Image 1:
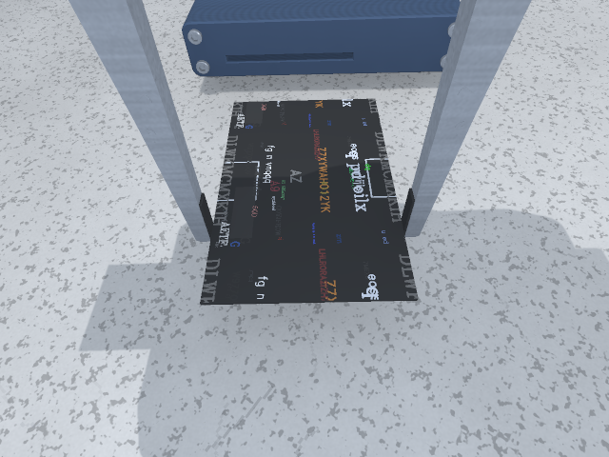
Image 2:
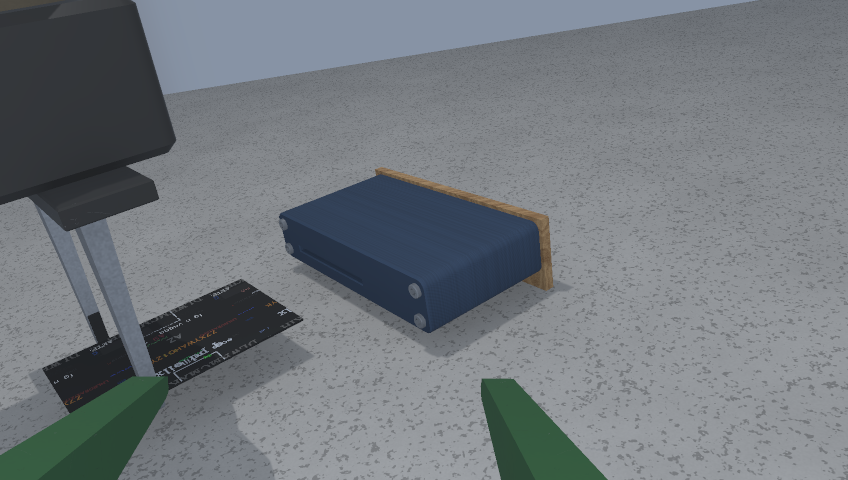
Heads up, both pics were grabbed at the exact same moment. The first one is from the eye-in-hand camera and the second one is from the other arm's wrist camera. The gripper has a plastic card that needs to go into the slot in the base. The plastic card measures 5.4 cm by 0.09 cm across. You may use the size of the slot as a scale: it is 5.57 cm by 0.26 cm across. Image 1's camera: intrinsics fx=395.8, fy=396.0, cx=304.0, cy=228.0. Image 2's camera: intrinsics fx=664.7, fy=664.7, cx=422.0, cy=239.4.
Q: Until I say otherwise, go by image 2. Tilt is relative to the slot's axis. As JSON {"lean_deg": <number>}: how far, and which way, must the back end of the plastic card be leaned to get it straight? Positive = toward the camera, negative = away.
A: {"lean_deg": -2}
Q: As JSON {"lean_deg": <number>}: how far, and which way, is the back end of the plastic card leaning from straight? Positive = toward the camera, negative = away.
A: {"lean_deg": 2}
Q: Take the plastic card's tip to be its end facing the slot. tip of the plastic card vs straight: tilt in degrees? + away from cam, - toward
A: +2°
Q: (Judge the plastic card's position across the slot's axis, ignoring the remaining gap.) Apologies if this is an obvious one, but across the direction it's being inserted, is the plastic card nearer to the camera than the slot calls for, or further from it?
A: nearer
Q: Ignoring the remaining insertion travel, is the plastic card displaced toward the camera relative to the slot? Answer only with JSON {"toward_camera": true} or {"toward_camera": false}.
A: {"toward_camera": true}
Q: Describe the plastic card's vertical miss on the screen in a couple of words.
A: Too far down
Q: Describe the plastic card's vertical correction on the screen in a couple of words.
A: Move it up
